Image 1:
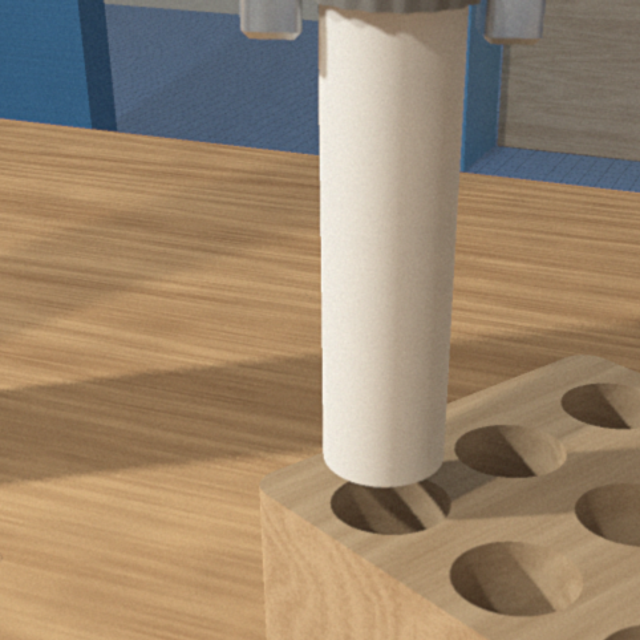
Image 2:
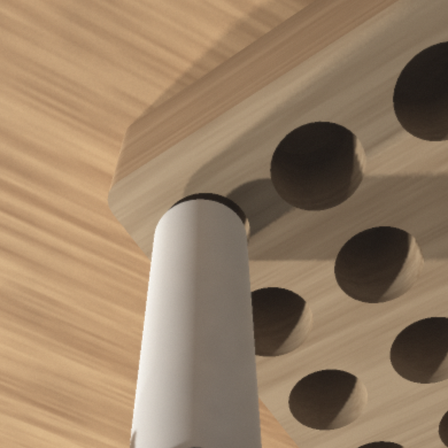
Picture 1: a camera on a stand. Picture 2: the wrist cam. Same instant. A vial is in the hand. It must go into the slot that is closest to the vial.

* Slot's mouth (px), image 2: [205, 234]

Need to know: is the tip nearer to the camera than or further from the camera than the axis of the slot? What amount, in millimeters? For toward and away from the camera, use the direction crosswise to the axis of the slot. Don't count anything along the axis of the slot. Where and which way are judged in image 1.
Further, 3.5 mm

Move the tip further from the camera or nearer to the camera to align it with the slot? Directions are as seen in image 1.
Nearer
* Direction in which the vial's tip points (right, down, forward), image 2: [0.03, -0.60, 0.80]
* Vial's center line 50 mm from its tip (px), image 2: [198, 342]

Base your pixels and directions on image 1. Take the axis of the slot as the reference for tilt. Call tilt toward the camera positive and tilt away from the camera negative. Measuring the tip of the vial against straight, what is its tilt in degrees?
-4°
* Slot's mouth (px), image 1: [390, 502]
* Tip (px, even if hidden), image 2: [200, 238]

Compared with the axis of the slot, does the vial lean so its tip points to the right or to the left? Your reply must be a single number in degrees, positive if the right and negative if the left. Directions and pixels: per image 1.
0
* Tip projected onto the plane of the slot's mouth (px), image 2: [200, 223]
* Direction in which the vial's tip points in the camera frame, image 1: [-0.02, 0.82, 0.57]
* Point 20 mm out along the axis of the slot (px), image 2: [204, 265]
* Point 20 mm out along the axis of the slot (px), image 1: [392, 427]
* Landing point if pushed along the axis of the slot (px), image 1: [383, 495]
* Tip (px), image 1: [383, 457]
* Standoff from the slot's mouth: 10.3 mm
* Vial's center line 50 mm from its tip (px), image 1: [388, 256]

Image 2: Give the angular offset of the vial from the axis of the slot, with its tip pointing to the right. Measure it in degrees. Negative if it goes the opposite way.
0
